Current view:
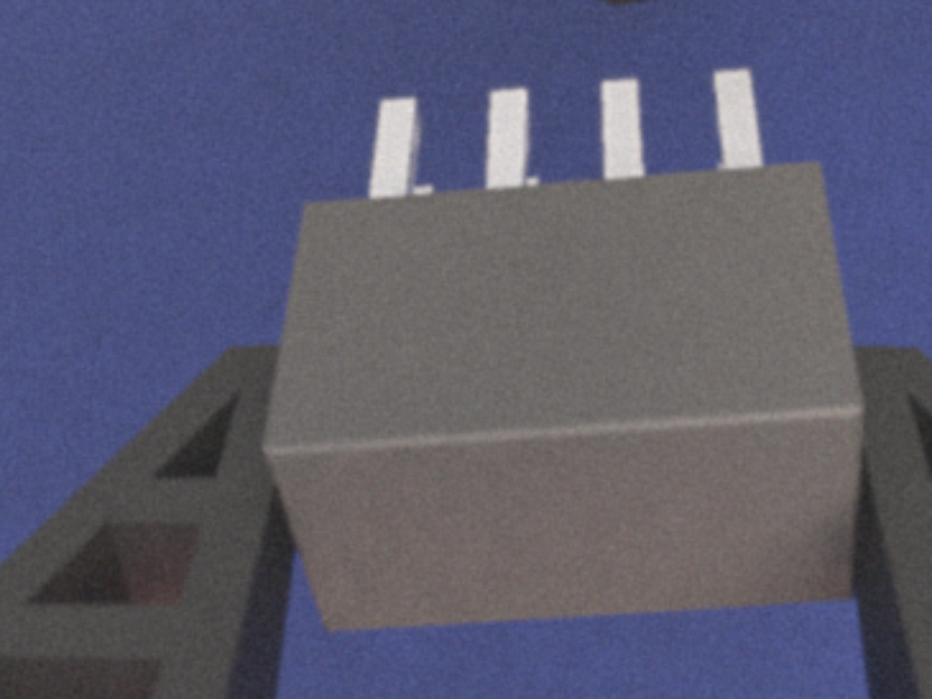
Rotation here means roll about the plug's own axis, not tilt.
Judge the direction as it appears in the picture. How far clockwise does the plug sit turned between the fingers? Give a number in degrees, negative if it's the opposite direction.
-5.6

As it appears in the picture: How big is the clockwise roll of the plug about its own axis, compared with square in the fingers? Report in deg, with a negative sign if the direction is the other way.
-5.6

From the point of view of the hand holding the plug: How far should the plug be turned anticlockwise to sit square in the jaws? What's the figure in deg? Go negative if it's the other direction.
-5.6
